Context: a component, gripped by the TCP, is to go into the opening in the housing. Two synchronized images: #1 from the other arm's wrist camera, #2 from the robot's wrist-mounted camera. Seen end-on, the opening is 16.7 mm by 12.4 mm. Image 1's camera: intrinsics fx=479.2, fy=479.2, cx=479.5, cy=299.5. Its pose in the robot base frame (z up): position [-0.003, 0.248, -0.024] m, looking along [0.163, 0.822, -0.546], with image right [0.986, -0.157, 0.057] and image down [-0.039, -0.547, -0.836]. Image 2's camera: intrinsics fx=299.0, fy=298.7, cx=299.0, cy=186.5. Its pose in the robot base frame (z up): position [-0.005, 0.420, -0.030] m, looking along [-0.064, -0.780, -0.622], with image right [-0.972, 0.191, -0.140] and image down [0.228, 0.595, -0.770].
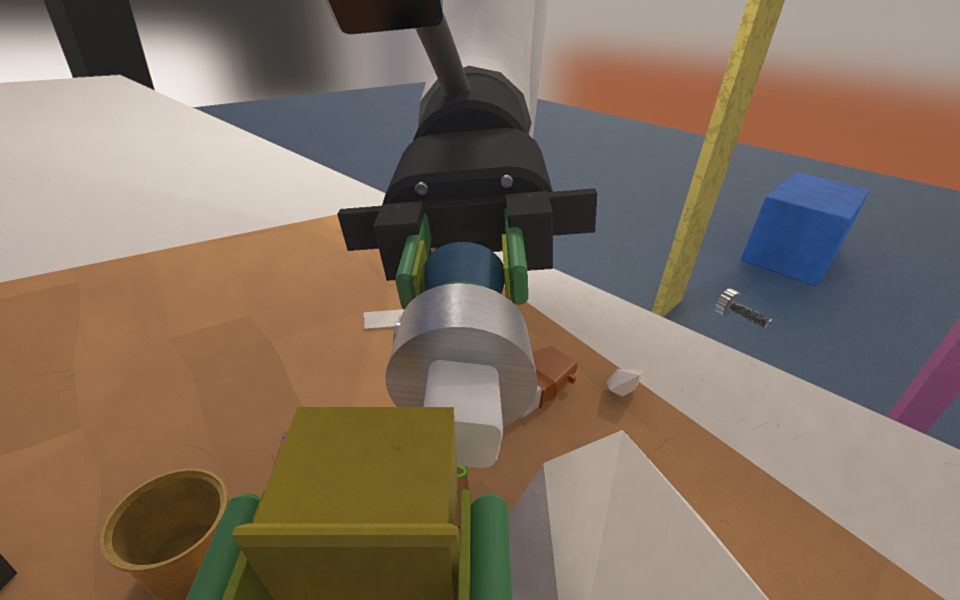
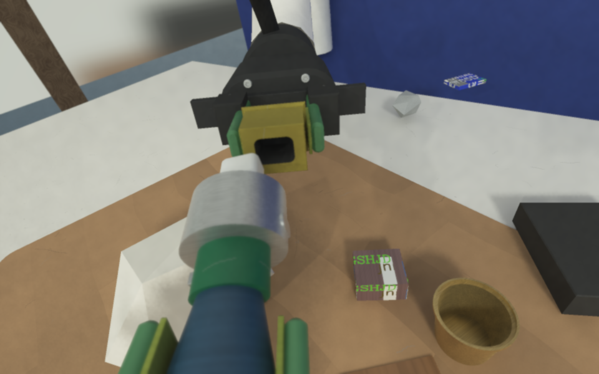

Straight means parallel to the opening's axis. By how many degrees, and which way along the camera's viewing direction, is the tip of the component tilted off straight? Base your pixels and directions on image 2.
10.9° toward the camera
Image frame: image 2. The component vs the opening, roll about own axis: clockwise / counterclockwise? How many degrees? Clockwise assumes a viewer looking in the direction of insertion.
8.6° counterclockwise
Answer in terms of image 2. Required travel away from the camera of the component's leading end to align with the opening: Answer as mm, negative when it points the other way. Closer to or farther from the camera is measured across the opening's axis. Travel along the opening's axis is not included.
-8
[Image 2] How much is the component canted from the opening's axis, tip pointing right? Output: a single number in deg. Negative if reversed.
-4.5
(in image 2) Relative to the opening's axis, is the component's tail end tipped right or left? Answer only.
Right
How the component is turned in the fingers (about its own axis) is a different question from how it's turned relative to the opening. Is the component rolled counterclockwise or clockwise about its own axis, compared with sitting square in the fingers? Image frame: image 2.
Counterclockwise
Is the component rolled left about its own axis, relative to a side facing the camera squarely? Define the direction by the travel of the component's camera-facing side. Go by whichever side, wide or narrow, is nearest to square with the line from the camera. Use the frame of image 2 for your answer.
Yes
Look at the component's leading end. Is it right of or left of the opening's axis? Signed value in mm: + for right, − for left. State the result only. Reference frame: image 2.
-12
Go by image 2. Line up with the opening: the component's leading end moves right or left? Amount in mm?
12 mm right
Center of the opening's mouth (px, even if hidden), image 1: (384, 444)
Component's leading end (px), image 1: (460, 444)
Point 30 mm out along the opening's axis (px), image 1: (404, 336)
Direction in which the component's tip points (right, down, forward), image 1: [0.02, 0.44, -0.90]
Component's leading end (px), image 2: (243, 165)
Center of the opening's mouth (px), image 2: (274, 151)
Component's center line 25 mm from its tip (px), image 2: (238, 210)
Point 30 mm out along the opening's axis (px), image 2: (271, 190)
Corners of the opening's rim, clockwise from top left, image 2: (252, 139), (292, 135), (295, 162), (257, 165)
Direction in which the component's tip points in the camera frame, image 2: [-0.06, -0.71, 0.70]
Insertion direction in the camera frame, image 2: [-0.03, -0.56, 0.83]
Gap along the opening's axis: 3 mm
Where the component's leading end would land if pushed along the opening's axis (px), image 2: (244, 162)
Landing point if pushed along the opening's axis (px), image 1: (459, 457)
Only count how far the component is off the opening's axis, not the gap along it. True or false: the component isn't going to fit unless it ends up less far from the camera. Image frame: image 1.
True
